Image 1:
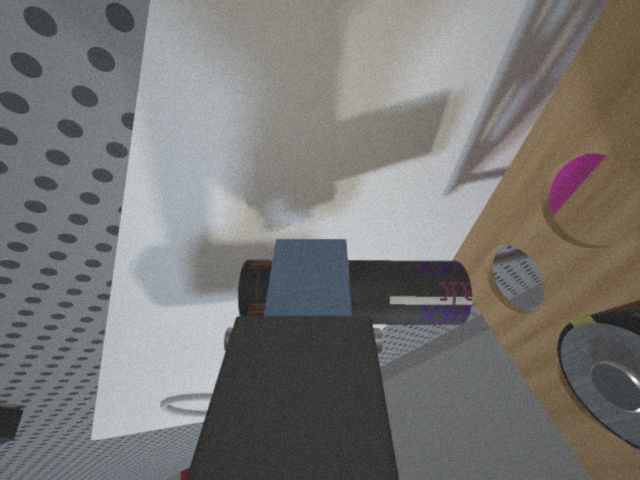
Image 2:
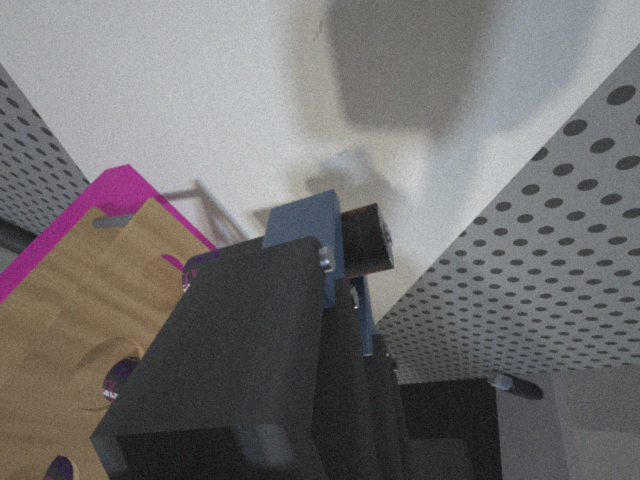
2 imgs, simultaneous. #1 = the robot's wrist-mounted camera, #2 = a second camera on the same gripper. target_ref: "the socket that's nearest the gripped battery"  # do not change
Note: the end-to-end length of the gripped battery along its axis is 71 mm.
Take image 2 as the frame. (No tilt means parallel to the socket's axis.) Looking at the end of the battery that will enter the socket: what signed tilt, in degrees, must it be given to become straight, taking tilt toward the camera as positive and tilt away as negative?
-6.9°
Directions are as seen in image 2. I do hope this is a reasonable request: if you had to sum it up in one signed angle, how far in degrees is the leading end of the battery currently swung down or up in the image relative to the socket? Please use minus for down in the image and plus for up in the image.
-14.0°
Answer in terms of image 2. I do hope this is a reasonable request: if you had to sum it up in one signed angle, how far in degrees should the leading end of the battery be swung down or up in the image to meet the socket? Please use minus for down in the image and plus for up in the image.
+14.0°
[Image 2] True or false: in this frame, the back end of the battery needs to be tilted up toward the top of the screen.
False
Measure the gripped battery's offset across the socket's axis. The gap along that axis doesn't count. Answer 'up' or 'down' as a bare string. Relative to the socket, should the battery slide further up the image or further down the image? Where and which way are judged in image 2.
down
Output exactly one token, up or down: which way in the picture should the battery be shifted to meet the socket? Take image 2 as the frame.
down
